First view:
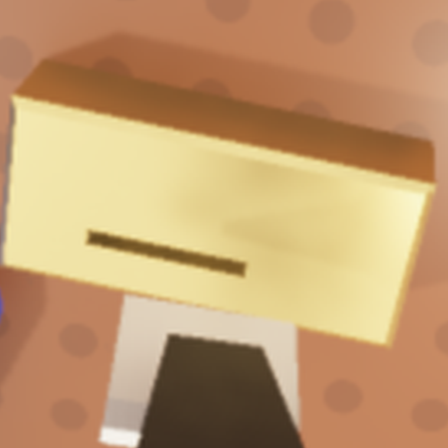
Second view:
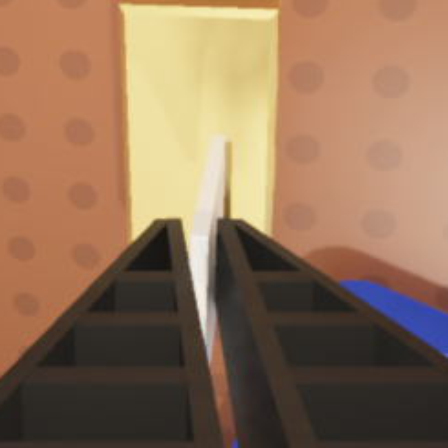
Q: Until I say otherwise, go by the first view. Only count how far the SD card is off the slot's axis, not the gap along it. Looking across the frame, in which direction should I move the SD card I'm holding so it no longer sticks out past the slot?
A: To the left.
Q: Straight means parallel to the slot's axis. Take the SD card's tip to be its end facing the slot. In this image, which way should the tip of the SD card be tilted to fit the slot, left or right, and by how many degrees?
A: Right, 6 degrees
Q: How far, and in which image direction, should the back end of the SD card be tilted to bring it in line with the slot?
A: 6° to the left
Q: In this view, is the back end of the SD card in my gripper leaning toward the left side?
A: No
